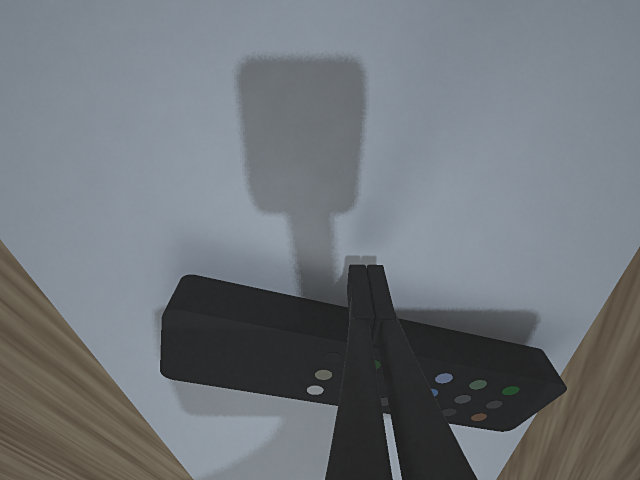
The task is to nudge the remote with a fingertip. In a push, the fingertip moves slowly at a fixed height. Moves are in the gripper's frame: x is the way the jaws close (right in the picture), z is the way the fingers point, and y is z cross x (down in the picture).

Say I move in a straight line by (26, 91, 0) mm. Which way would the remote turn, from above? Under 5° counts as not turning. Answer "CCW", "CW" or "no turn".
CW
